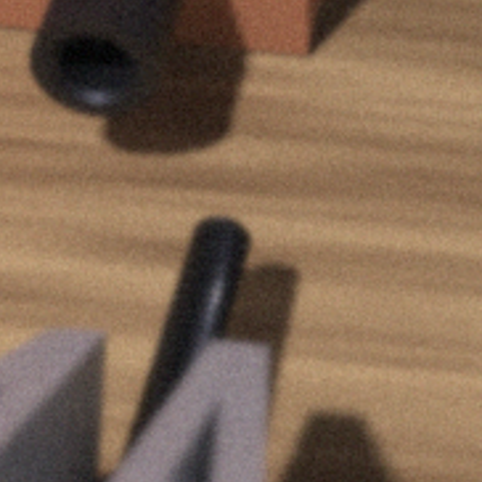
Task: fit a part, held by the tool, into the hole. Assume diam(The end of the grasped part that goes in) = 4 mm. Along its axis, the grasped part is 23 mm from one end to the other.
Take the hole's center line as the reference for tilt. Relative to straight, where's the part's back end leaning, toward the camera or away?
It's leaning toward the camera.

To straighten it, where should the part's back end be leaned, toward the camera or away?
It should be leaned away from the camera.

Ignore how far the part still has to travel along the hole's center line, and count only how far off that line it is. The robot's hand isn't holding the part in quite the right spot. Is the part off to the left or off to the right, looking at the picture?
It's off to the right.

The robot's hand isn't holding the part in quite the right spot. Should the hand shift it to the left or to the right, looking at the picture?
It should shift it to the left.

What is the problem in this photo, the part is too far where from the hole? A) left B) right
B

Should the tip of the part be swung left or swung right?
It should be swung left.

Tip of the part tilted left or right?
Right

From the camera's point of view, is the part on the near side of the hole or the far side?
The far side.
